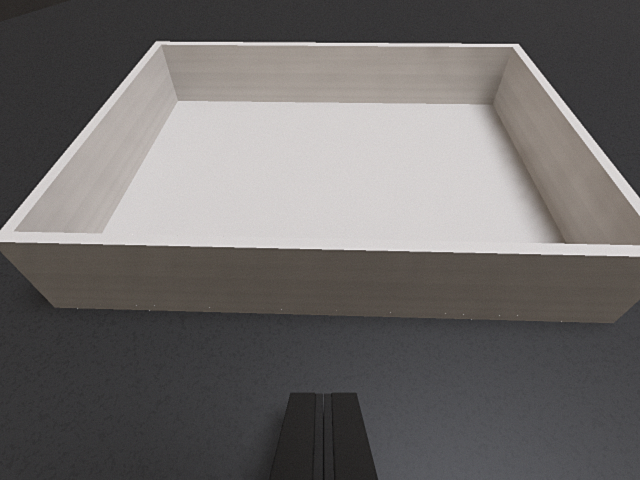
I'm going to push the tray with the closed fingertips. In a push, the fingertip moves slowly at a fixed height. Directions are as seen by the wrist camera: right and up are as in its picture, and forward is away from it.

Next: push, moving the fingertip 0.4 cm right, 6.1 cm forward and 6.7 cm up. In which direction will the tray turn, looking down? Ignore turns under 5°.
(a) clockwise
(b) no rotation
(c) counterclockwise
b

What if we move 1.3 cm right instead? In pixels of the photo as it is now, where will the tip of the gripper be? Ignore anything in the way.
[372, 417]
